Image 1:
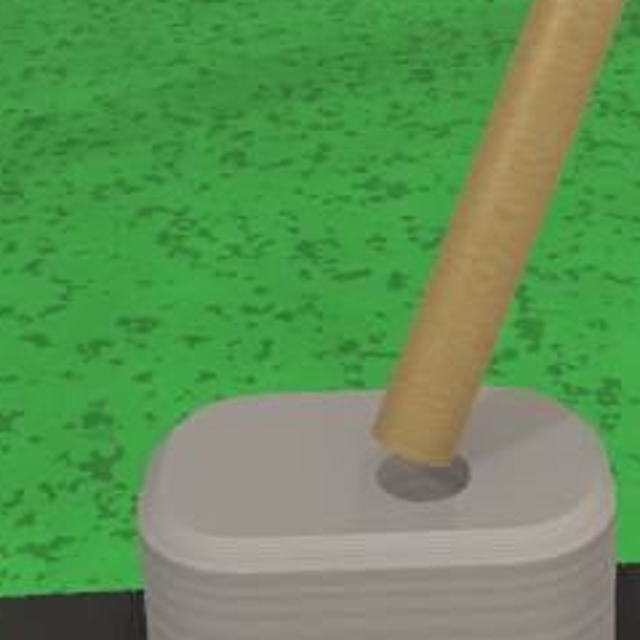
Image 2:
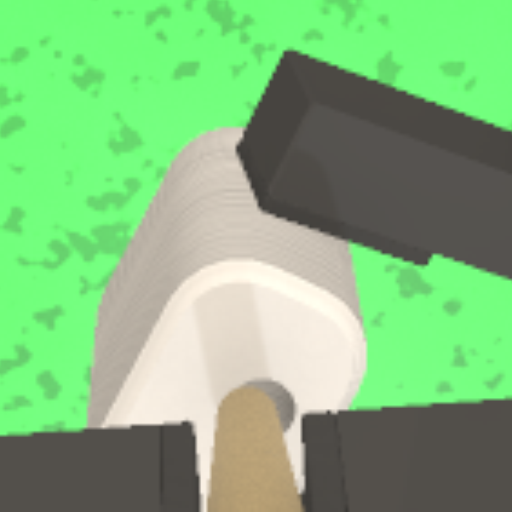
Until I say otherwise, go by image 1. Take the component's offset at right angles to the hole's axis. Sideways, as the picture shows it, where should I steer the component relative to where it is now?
Further right
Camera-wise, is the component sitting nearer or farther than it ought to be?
farther
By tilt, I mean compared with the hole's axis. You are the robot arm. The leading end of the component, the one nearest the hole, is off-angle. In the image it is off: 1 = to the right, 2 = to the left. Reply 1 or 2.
2
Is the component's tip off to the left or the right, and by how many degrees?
The left, 23°
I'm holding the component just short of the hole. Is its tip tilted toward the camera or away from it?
Toward the camera.
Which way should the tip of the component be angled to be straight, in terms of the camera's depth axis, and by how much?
Away from the camera, 14°
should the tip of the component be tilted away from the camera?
yes
